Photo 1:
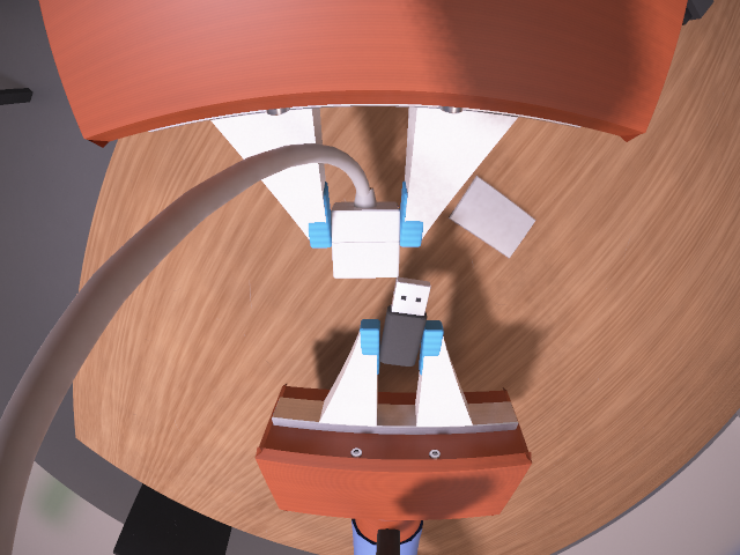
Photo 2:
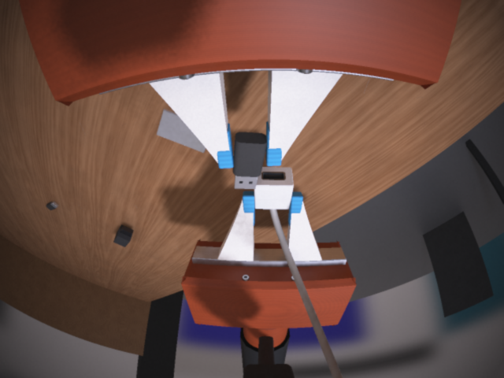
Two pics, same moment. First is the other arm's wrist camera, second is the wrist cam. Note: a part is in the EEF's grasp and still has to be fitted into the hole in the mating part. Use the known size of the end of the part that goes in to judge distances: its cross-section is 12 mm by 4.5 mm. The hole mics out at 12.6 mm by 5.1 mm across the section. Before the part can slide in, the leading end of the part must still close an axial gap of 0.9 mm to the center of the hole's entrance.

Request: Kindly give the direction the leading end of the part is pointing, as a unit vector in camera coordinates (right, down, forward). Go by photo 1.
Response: [0.13, -0.90, -0.41]
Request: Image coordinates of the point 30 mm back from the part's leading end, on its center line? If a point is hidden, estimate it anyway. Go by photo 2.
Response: (250, 144)
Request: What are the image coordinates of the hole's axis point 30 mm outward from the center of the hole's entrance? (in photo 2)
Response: (276, 135)
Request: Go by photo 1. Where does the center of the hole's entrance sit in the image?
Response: (366, 269)
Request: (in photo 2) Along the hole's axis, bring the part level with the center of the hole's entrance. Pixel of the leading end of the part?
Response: (244, 187)
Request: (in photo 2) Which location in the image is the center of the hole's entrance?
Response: (273, 175)
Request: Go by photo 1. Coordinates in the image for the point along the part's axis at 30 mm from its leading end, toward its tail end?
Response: (398, 350)
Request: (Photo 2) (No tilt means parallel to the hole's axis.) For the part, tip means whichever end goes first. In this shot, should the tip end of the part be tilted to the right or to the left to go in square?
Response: It should be tilted to the right.
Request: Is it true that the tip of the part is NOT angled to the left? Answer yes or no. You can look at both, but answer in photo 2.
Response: no
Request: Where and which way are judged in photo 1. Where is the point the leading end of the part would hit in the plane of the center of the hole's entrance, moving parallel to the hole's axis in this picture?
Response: (413, 279)
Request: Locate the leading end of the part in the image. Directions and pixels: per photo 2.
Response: (244, 186)
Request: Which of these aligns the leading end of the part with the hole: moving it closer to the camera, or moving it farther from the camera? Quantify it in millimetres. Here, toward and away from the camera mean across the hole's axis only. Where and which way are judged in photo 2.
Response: farther, 9 mm
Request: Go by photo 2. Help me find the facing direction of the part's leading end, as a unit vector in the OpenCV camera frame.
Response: [-0.11, 0.63, 0.77]
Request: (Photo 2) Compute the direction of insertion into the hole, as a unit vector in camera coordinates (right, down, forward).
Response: [0.03, 0.63, 0.78]
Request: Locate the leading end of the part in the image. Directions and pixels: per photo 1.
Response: (413, 281)
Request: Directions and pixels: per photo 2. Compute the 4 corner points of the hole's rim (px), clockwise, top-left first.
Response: (263, 172), (283, 172), (284, 179), (263, 178)
